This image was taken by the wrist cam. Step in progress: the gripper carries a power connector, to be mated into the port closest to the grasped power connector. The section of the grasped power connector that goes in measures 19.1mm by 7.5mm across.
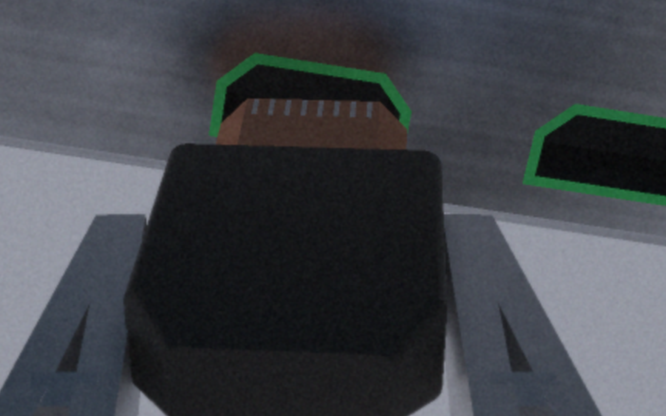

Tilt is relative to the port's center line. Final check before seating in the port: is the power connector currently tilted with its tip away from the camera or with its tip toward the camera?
It is tilted with its tip 8° toward the camera.
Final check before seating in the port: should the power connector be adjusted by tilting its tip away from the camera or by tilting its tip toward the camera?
It should be adjusted by tilting its tip 8° away from the camera.
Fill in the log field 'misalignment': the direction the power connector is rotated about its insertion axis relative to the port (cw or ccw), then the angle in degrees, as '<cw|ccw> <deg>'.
ccw 9
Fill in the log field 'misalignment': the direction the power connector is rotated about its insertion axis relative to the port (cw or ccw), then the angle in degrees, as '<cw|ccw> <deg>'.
ccw 9
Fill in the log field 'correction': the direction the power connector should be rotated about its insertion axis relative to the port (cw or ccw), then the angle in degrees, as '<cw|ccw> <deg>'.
cw 9
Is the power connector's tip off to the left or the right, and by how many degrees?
The right, 5°
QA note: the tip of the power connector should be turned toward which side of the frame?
Left
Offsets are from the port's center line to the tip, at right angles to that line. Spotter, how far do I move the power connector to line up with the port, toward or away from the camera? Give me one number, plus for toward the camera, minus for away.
-1 mm
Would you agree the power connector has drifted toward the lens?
Yes
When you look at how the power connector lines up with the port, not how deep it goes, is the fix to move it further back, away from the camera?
Yes
